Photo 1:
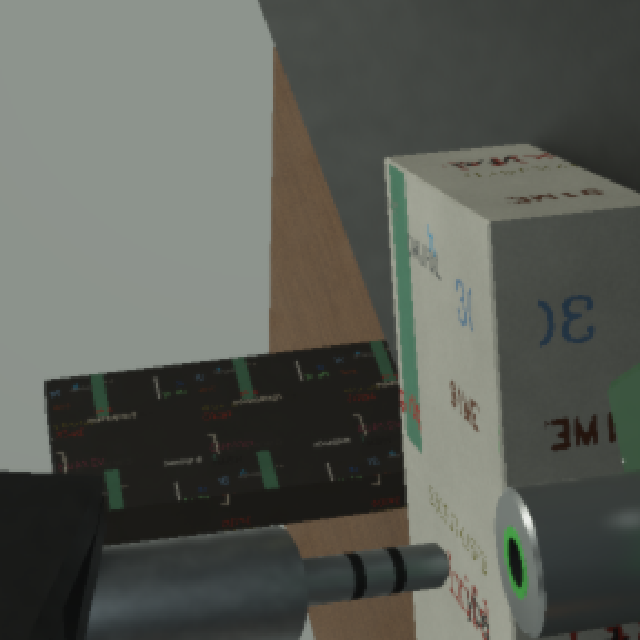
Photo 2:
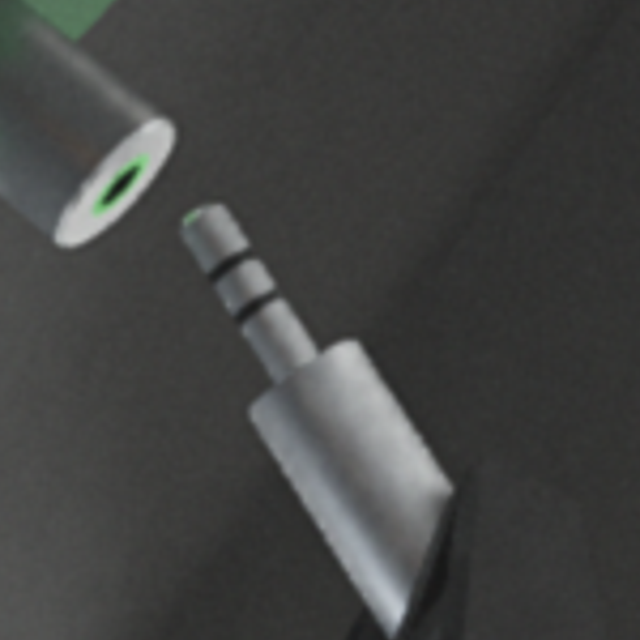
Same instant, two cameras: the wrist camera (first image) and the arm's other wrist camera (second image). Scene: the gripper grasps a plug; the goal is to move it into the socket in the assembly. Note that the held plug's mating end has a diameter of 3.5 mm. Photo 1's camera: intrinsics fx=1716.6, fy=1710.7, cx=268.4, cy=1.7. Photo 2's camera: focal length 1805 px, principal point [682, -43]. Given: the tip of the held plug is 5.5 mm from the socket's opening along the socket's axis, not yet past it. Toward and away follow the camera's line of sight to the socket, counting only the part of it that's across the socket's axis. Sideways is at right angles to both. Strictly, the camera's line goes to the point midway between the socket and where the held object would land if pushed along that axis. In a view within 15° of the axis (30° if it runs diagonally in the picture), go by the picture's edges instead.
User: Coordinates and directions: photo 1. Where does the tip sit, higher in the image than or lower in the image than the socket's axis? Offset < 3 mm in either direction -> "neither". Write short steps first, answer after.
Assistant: Tip at [441, 564], socket at [515, 562]
Gap along the axis ≈ 5.5 mm
Pushed straight in, it lands at [507, 554]
Its miss has a component of 8.8 px toward the top of the picture
Scale that way ≈ 13.33 px/mm
Offset = 8.8 / 13.33 = 0.7 mm
So: neither
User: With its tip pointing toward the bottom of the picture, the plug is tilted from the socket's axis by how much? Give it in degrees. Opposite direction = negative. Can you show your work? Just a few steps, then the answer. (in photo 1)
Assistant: Tip at [441, 564]
20 mm back along its center line: [209, 595]
If it were straight, that would be at [191, 599]
The difference has a component of 2.0 px toward the top of the picture
At about 13.92 px/mm, that's 2.0 / 13.92 = 0.1 mm
Its rear end leans asin(0.1 / 20) = 0° that way
So: 0
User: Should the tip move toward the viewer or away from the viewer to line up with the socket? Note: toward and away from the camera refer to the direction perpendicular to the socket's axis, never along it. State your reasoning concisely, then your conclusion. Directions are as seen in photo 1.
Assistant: Photo 1: tip at [441, 564], socket at [515, 562]
Photo 2: tip at [198, 214], socket at [120, 185]
Let g be the gap along the axis, d the offset away from photo 1's camera, and s the offset downward in photo 1
s ≈ -0.7 mm
In photo 1 it looks 5.8 mm out along the axis: 0.96 g + 0.27 d = 5.8
In photo 2 it looks -1.9 mm across the axis (down is positive): -0.99 d - 0.14 s = -1.9
Solving: g = 5.5 mm, d = 2.0 mm
So: toward
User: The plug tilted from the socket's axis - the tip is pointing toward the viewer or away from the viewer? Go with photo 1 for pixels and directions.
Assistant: away
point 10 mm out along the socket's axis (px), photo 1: [392, 580]
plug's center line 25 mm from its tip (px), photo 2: [389, 511]
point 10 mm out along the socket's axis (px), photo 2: [226, 273]
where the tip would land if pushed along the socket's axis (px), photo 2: [141, 166]
